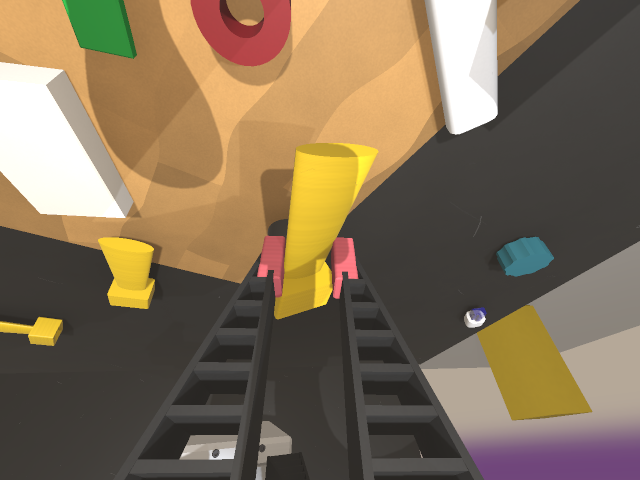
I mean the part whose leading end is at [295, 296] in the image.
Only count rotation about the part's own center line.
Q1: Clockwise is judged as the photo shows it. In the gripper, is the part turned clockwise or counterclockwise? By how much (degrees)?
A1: Counterclockwise, 27°
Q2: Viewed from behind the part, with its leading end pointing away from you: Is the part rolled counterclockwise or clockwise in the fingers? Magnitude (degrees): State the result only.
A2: Counterclockwise, 27°
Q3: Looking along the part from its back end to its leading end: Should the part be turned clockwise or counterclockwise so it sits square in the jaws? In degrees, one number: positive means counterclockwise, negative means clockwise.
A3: -27
